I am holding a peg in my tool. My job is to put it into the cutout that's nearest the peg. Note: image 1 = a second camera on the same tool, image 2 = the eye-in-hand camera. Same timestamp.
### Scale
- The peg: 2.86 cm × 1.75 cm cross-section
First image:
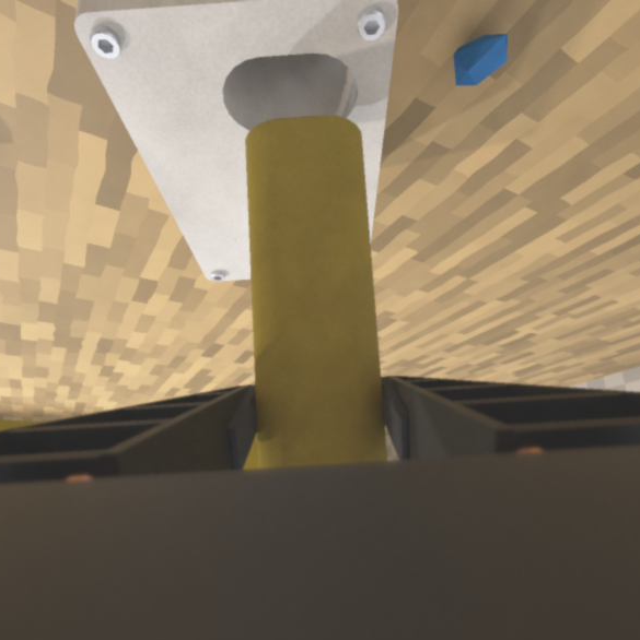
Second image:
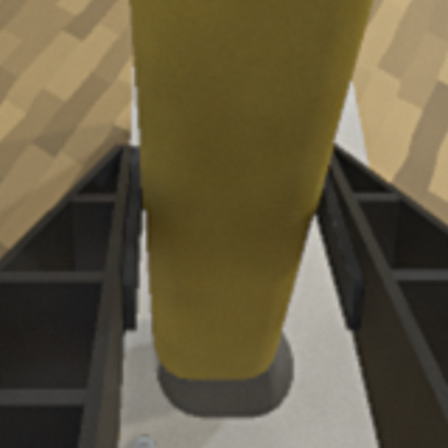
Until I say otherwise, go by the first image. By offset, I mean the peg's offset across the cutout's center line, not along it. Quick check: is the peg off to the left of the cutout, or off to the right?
It's off to the right.
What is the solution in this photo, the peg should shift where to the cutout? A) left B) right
A
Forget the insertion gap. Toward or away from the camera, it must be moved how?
Toward the camera
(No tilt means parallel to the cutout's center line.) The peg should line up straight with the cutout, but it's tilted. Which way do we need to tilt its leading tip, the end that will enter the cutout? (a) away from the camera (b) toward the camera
a
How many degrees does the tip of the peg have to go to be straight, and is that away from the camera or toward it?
8°, away from the camera
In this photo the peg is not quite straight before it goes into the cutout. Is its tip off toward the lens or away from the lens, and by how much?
Toward the lens, 8°
